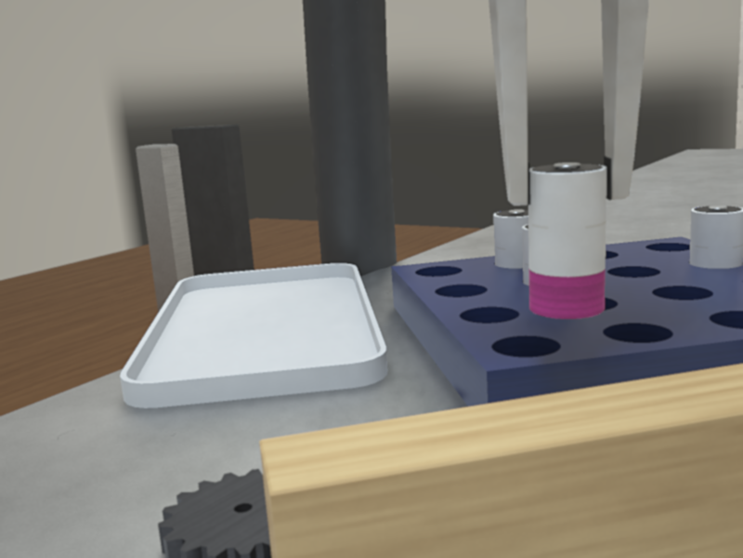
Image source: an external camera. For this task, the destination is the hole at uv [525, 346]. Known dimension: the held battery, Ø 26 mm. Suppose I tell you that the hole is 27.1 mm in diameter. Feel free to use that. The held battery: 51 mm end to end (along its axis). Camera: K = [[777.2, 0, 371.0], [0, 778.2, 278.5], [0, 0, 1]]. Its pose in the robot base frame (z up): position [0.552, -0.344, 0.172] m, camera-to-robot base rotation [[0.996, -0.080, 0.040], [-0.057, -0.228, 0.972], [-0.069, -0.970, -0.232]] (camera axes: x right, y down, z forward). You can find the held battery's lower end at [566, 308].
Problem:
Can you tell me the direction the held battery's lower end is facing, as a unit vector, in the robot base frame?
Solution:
[-0.01, 0.02, -1.00]
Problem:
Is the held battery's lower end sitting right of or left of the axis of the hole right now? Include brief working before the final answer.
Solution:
Lower end at [566, 308], hole at [525, 346]
Gap along the axis ≈ 21.8 mm
Pushed straight in, it lands at [567, 366]
Its miss has a component of 40.9 px right
Scale that way ≈ 2.7 px/mm
Offset = 40.9 / 2.7 = 15.1 mm
Answer: right
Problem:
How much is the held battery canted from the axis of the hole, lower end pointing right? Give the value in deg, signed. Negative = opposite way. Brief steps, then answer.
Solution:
Lower end at [566, 308]
50 mm back along its center line: [566, 167]
If it were straight, that would be at [565, 167]
The difference has a component of 1.9 px right
At about 3.02 px/mm, that's 1.9 / 3.02 = 0.6 mm
Its upper end leans asin(0.6 / 50) = 1° that way, so its lower end points left
Answer: -1
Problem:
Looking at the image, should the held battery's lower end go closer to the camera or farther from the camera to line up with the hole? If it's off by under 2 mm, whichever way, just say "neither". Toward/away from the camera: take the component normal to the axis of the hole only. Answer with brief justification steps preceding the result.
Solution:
Lower end at [566, 308], hole at [525, 346]
Gap along the axis ≈ 21.8 mm
Pushed straight in, it lands at [567, 366]
Its miss has a component of 20.3 px closer to the camera
Scale that way ≈ 0.88 px/mm
Offset = 20.3 / 0.88 = 23.1 mm
Answer: farther
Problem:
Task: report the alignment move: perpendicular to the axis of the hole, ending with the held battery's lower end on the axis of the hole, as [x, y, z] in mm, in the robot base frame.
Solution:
[-8.6, 26.1, 0.0]
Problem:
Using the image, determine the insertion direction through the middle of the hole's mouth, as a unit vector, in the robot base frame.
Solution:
[0.00, 0.00, -1.00]
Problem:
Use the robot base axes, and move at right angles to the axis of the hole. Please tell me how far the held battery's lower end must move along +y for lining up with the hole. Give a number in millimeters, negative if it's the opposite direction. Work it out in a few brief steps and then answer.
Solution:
Move right ≈ -15.1 mm, along [0.96, -0.26, 0.00]
Move farther from the camera ≈ 22.9 mm, along [0.26, 0.96, 0.00]
y: -15.1 × -0.26 + 22.9 × 0.96 = 25.9 mm
Answer: 25.9
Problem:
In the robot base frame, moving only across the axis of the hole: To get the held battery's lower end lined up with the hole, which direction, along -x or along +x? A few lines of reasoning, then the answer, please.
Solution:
Move right ≈ -15.1 mm, along [0.96, -0.26, 0.00]
Move farther from the camera ≈ 22.9 mm, along [0.26, 0.96, 0.00]
x: -15.1 × 0.96 + 22.9 × 0.26 = -8.5 mm
Answer: -x
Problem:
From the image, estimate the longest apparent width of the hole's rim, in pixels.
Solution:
69 px
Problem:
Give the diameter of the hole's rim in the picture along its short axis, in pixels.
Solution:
22 px
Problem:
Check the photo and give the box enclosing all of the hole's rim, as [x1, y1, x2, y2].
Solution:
[491, 335, 560, 357]
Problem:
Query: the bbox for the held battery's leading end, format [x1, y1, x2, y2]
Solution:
[529, 298, 604, 319]
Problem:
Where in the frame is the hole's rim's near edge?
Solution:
[525, 357]
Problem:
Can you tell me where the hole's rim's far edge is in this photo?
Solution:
[526, 335]
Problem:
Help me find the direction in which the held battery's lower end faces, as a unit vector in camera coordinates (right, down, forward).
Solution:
[0.06, 0.97, 0.25]
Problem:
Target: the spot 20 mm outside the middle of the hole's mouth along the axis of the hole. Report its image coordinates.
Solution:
[524, 297]
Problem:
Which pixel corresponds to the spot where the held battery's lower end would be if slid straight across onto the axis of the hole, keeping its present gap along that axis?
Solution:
[524, 292]
